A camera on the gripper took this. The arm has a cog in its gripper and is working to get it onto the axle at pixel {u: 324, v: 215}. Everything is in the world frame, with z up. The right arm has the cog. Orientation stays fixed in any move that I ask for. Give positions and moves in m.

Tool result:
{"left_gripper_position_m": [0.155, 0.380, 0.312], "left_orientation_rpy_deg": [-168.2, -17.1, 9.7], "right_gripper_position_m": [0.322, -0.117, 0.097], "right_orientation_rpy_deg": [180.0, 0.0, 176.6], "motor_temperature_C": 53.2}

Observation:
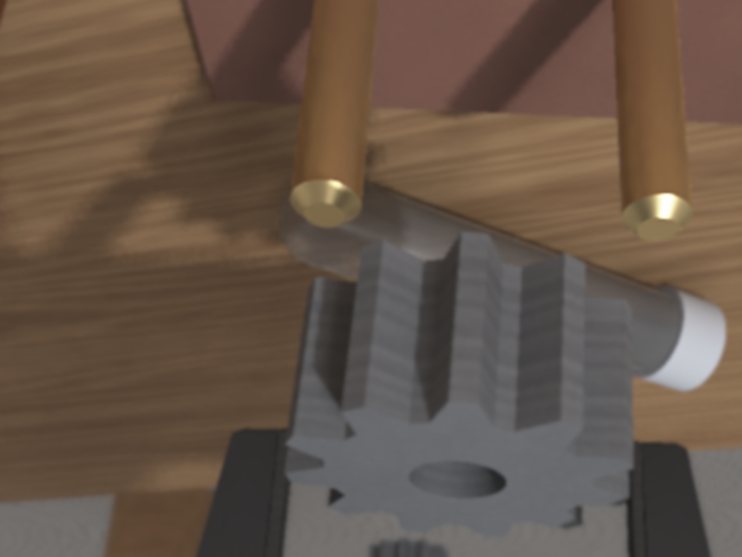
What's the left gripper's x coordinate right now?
0.155
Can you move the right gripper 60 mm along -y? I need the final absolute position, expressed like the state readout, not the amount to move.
[0.322, -0.177, 0.097]
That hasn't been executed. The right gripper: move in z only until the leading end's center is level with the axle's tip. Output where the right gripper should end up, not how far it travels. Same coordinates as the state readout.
[0.322, -0.117, 0.078]
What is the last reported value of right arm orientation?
[180.0, 0.0, 176.6]
